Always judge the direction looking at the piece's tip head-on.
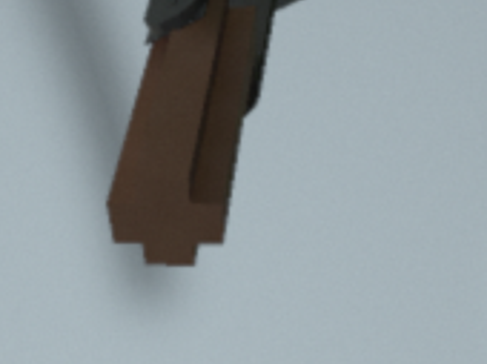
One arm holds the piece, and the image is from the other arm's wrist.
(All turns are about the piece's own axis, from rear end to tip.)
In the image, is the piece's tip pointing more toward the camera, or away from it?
toward
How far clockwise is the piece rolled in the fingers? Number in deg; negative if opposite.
24
